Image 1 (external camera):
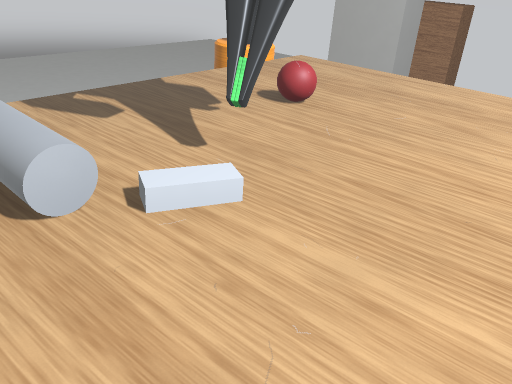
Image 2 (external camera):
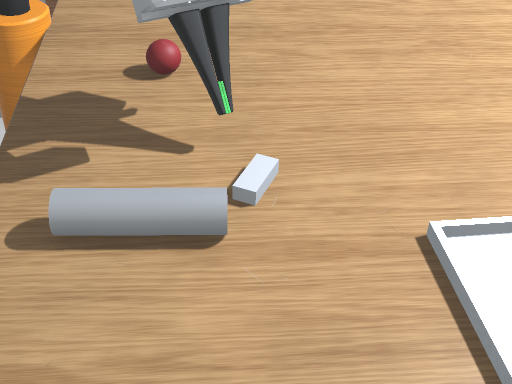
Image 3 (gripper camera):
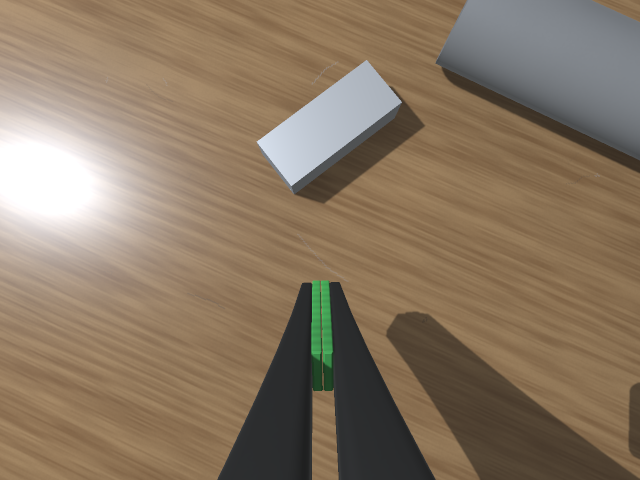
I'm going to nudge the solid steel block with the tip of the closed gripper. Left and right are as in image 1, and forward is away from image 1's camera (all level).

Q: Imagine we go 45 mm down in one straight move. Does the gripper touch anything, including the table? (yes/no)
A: yes
